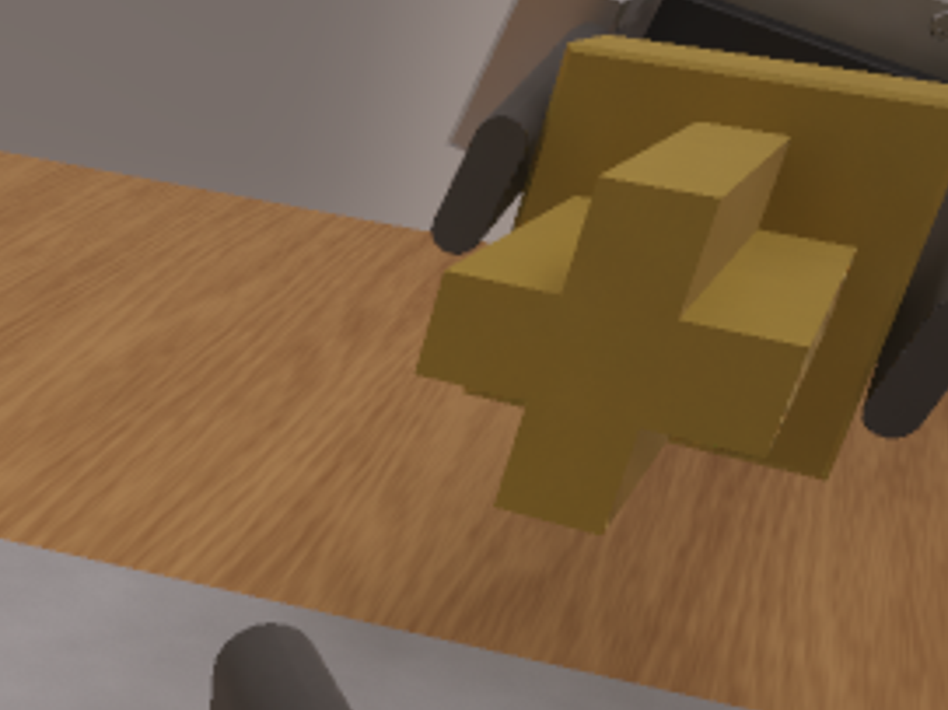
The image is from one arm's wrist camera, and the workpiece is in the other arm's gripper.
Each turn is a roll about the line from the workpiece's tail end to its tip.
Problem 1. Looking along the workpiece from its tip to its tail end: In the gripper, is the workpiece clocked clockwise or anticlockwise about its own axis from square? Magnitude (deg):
anticlockwise, 12°
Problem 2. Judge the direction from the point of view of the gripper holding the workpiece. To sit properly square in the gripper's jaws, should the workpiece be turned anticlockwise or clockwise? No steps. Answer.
anticlockwise
